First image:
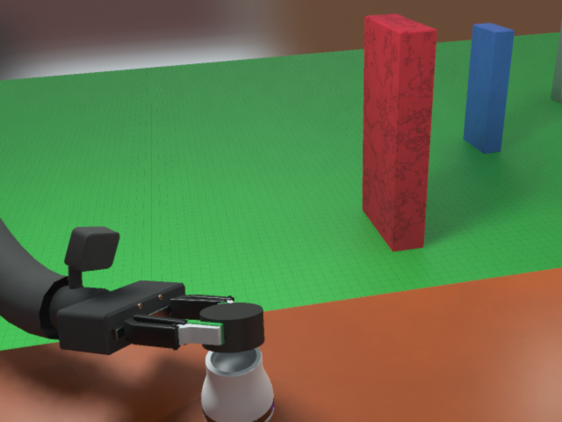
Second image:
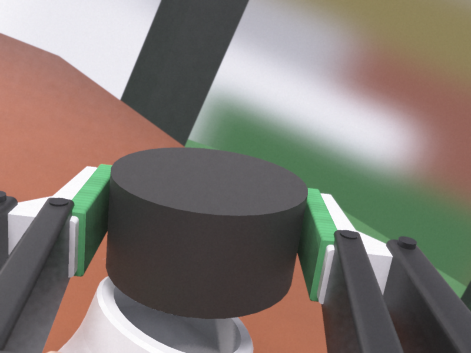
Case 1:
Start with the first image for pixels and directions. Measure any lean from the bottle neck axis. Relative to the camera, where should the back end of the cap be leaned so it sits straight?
Toward the camera
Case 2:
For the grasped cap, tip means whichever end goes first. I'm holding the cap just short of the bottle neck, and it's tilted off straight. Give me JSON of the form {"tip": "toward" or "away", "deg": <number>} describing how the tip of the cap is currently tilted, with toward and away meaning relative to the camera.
{"tip": "toward", "deg": 19}
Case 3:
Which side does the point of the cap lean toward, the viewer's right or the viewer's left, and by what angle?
The viewer's left, 2°
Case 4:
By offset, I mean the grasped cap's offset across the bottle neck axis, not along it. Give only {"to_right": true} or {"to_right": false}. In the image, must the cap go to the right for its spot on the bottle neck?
{"to_right": false}
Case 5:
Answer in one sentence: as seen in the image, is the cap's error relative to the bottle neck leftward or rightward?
Its error is rightward.
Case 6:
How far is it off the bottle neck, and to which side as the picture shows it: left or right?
1.1 mm to the right
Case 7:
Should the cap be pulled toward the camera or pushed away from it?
pushed
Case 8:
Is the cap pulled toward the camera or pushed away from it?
pulled
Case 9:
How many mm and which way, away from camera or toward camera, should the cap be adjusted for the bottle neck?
0.6 mm away from the camera.
